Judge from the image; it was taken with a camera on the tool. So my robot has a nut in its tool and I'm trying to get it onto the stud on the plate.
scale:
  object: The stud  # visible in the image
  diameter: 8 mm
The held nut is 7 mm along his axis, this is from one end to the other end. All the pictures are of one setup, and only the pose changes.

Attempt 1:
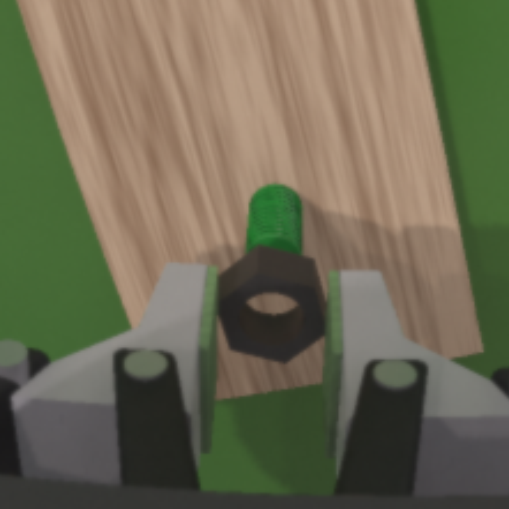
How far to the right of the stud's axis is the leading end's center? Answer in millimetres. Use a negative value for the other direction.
0
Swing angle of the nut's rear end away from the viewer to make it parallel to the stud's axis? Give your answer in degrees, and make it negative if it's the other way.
0
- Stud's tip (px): (273, 259)

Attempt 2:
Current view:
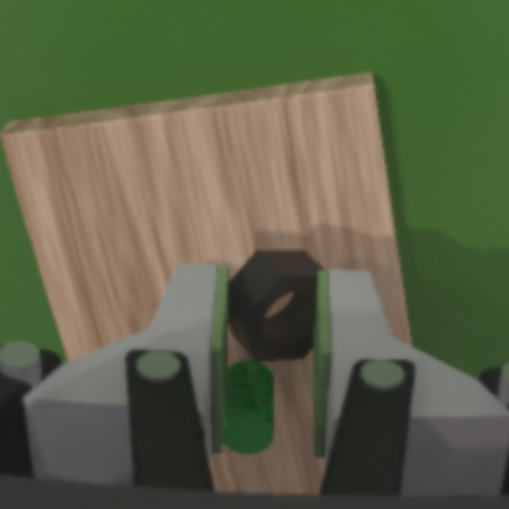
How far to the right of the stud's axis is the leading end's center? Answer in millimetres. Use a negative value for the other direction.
2
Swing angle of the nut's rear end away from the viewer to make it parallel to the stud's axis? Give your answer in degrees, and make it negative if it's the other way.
0
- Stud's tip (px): (246, 436)

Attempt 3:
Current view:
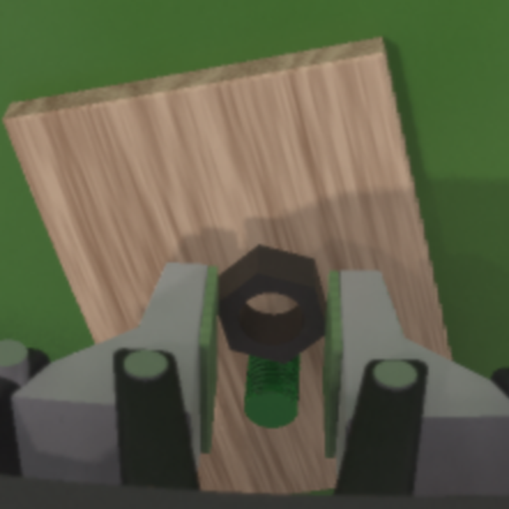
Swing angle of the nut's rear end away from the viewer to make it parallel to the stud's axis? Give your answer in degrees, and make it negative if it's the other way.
4
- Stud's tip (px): (270, 411)
